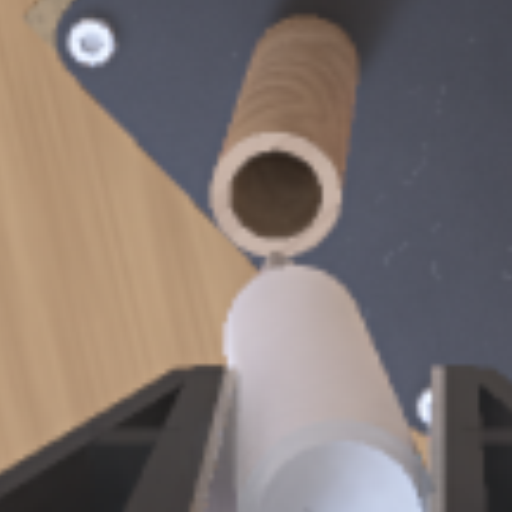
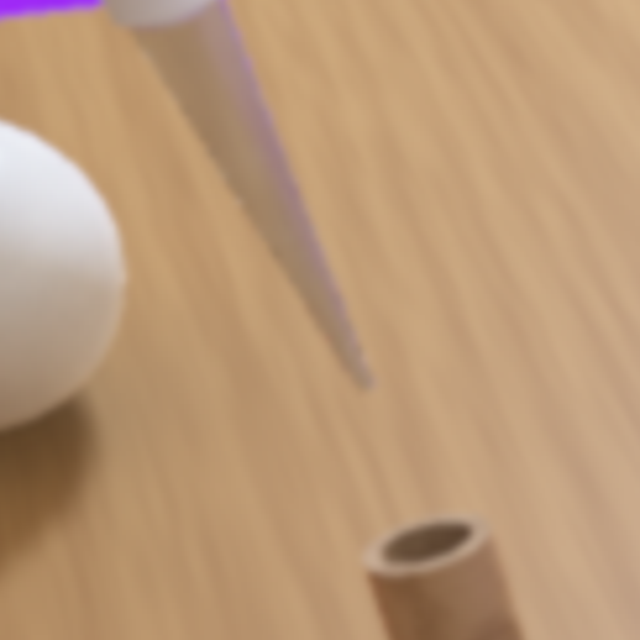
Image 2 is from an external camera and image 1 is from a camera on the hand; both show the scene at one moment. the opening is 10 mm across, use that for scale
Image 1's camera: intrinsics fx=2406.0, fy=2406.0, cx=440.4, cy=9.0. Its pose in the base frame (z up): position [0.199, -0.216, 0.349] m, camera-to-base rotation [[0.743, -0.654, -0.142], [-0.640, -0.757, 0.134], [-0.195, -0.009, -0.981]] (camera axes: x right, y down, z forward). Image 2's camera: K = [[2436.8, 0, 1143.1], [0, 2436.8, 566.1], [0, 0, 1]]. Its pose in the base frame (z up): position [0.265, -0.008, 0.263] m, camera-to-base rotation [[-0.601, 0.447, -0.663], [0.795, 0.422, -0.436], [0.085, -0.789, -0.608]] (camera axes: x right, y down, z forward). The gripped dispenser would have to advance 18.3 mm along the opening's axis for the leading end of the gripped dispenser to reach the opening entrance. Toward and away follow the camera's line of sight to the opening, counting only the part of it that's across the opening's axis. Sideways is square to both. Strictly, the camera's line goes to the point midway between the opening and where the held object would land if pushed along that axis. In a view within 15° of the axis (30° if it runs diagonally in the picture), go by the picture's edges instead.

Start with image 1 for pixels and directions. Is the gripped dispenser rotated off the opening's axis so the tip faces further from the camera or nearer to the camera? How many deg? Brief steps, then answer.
If it were straight, the gripped dispenser would be seen about 19° from end-on
It's seen about 8° from end-on
Its rear end leans 19 - 8 = 11° nearer to the camera, so its tip points further from the camera
Answer: Further, 11°
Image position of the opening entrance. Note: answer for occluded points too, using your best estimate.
(275, 195)
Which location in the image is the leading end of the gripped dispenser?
(275, 259)
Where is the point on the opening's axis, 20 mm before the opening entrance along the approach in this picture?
(262, 253)
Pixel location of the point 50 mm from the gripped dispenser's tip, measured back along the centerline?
(296, 343)
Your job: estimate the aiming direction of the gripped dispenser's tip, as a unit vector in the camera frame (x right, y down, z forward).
[-0.10, -0.03, 0.99]
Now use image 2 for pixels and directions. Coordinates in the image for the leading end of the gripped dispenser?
(366, 386)
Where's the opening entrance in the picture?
(426, 542)
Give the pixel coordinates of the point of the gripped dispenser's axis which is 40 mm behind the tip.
(193, 46)
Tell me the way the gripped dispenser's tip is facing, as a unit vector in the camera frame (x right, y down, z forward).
[0.21, 0.76, 0.62]
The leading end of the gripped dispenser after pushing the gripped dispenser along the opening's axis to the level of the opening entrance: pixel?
(416, 540)
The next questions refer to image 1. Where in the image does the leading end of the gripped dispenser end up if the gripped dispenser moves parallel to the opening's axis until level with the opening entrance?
(287, 206)
